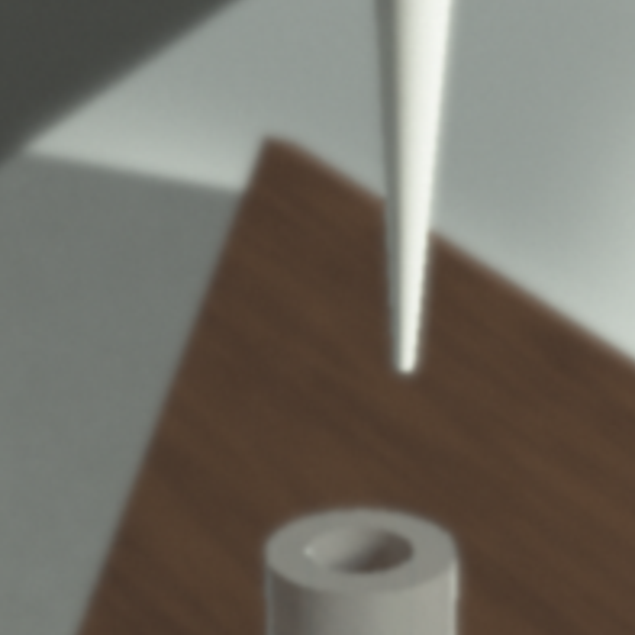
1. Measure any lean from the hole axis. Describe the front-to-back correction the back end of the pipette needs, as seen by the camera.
Leaning away from the camera
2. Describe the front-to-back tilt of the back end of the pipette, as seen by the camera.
Leaning toward the camera
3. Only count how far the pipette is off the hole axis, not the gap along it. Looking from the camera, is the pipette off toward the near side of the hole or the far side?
Near side
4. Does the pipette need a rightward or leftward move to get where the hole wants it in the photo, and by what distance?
Leftward, 3.1 mm
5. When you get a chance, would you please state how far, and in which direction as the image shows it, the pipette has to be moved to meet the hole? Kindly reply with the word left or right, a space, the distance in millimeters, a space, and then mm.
left 3.1 mm
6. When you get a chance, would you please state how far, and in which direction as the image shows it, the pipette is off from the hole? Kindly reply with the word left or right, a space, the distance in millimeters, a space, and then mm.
right 3.1 mm
